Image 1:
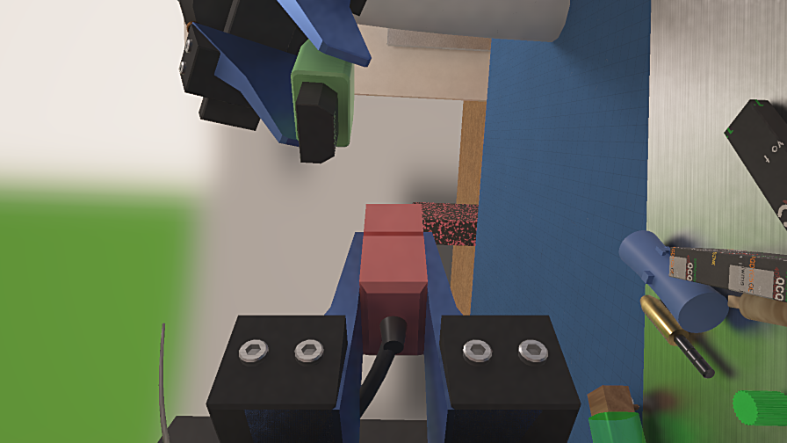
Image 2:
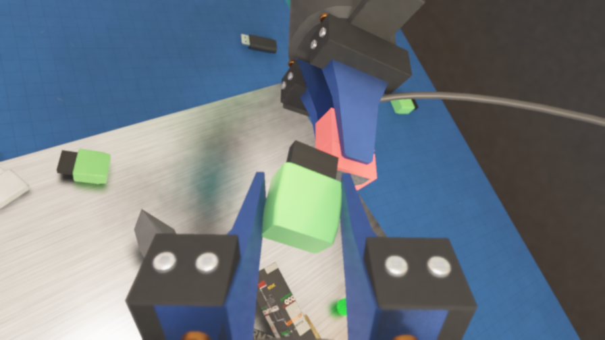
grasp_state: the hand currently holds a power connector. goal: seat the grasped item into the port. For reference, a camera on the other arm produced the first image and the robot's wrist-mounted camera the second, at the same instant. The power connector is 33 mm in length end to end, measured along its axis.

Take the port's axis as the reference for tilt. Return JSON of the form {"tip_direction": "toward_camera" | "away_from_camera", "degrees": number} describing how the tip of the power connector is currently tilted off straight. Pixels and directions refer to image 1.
{"tip_direction": "away_from_camera", "degrees": 9.2}
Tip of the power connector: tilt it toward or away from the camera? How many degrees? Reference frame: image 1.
Toward, 9.2°
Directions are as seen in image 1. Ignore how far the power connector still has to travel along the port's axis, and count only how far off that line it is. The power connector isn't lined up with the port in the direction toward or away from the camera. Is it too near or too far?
Too near
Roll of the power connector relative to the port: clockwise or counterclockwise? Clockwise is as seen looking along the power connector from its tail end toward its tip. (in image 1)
counterclockwise
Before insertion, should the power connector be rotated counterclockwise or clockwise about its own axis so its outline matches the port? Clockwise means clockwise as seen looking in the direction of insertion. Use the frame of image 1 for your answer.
clockwise
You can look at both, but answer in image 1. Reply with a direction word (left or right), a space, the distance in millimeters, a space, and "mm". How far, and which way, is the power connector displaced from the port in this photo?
left 23.1 mm
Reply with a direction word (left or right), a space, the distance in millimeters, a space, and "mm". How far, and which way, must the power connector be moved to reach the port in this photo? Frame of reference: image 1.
right 23.1 mm
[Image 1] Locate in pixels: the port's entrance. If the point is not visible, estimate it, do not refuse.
[393, 239]
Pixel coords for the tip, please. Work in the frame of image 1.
[315, 136]
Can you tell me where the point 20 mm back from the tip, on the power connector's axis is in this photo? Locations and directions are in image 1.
[325, 95]
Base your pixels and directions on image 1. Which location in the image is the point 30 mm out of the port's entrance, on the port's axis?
[393, 183]
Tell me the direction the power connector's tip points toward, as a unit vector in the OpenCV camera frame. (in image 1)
[-0.02, 0.69, -0.72]
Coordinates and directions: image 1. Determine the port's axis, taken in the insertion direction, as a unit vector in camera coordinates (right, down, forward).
[0.00, 0.57, -0.82]
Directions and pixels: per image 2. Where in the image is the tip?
[312, 154]
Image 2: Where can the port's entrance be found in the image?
[346, 178]
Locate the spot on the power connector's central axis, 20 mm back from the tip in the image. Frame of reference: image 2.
[303, 203]
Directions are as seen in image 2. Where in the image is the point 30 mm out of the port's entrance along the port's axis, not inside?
[349, 245]
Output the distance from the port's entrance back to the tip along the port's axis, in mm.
5.2
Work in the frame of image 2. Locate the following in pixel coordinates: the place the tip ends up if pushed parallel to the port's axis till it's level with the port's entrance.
[312, 141]
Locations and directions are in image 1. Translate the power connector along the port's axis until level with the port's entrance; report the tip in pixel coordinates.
[312, 145]
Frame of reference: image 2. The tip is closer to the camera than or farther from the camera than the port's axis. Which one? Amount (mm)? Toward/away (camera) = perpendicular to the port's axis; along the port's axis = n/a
31.2 mm closer
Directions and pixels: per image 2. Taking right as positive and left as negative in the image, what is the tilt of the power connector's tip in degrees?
8.3°
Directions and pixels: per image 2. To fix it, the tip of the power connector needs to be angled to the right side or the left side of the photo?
It needs to be angled to the left side.
